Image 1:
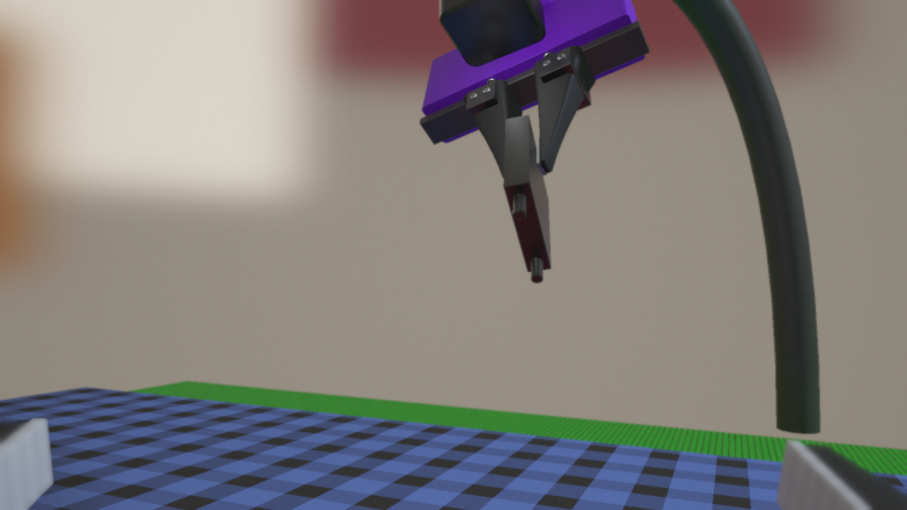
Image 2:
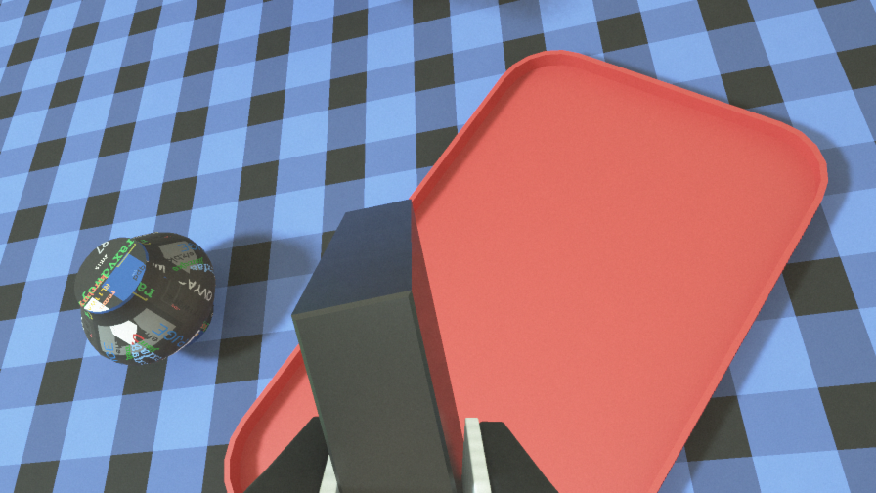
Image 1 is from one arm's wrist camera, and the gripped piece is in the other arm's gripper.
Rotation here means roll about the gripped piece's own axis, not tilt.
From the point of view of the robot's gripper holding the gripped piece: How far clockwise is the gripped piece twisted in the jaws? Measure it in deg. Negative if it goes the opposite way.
-14.2
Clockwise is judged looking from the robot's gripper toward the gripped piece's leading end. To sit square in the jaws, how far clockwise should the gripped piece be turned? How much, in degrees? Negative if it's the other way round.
+14.2
